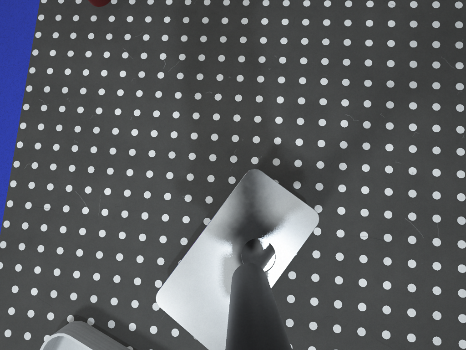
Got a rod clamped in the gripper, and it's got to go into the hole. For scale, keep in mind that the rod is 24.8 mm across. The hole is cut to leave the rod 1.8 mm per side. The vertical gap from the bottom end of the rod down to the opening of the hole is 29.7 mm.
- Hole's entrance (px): [258, 255]
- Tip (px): [249, 281]
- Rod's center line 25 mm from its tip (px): [251, 298]
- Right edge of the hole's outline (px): [275, 254]
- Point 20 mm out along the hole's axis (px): [259, 263]
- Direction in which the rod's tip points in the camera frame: [0.03, 0.10, 0.99]
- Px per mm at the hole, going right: 1.2
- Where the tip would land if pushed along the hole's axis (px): [249, 267]
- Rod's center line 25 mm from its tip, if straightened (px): [249, 298]

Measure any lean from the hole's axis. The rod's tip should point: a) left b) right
b

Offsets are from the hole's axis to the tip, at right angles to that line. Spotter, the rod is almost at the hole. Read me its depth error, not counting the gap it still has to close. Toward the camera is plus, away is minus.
-9.1 mm

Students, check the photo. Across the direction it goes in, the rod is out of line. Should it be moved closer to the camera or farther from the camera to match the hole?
Closer

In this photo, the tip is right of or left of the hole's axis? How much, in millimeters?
8.0 mm left
